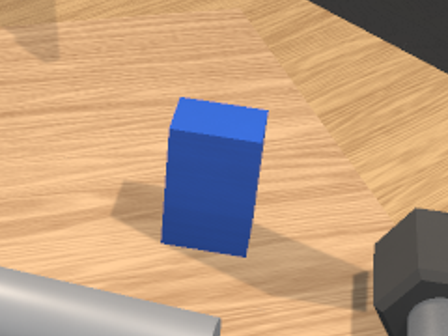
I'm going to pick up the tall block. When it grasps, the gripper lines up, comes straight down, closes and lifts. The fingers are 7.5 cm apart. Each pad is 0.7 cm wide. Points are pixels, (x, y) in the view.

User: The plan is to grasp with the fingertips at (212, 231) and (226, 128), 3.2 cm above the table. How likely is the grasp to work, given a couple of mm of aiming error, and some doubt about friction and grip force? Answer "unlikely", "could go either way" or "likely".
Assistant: likely
